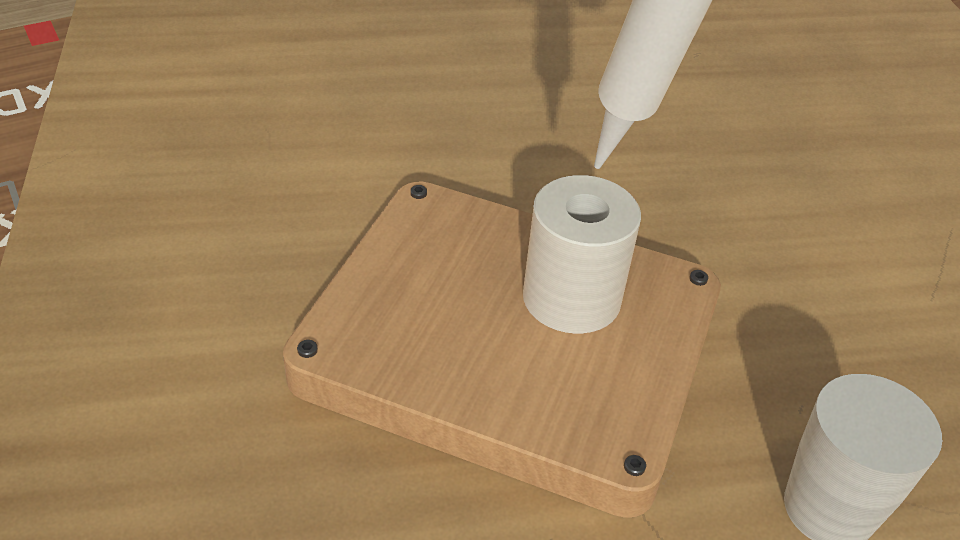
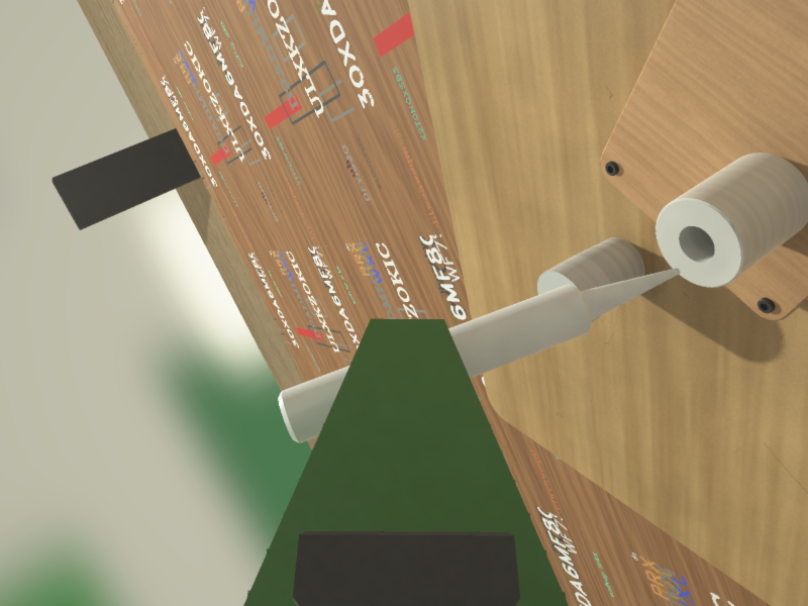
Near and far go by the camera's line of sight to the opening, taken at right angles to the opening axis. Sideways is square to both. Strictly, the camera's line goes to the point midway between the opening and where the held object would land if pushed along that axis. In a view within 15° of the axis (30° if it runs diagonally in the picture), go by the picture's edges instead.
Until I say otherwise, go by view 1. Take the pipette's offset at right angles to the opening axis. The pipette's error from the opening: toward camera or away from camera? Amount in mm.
Away from camera, 2 mm.
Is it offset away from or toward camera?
Away
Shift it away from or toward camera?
Toward
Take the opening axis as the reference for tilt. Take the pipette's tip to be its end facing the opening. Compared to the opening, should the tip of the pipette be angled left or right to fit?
Right.
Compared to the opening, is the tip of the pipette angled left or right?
Left.
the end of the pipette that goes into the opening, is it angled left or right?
left
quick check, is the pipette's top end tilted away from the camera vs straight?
no
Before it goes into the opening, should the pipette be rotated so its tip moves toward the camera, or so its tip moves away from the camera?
It should be rotated so its tip moves toward the camera.
